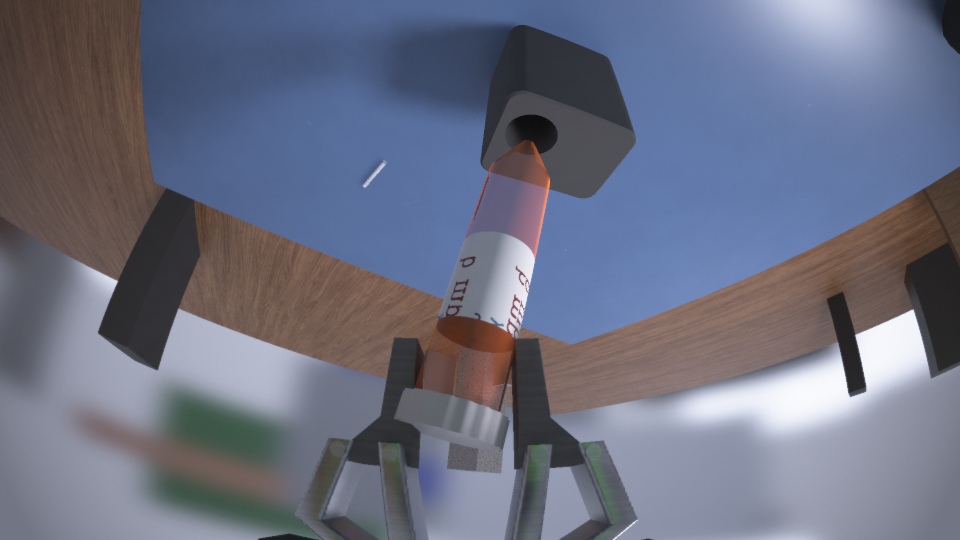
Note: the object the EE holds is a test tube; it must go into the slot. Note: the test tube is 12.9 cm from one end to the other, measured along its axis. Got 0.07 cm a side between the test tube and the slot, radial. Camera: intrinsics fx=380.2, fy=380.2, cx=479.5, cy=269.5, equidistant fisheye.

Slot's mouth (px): (531, 135)
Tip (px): (528, 145)
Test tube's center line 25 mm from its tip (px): (518, 181)
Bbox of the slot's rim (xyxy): [504, 114, 557, 155]
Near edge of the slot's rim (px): (531, 114)
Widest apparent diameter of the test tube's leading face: 14 px
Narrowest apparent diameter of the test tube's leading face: 11 px
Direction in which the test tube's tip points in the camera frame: [0.25, -0.82, 0.52]
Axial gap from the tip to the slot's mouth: 19.9 mm
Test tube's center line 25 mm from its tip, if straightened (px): (527, 184)
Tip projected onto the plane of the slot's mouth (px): (527, 120)
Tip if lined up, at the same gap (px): (531, 161)
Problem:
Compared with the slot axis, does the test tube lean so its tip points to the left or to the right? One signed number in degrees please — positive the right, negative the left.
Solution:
9
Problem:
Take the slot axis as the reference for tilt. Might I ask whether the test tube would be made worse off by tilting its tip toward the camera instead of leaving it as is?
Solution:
No
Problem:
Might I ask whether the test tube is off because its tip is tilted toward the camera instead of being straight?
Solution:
No
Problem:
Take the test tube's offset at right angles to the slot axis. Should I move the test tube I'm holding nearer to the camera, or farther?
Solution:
I should move it farther.
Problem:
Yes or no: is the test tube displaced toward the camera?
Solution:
Yes
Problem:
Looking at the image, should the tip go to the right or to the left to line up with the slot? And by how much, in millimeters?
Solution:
1.6 mm right
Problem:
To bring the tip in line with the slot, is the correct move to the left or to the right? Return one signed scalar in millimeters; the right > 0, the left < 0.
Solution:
1.6
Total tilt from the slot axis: 10 degrees
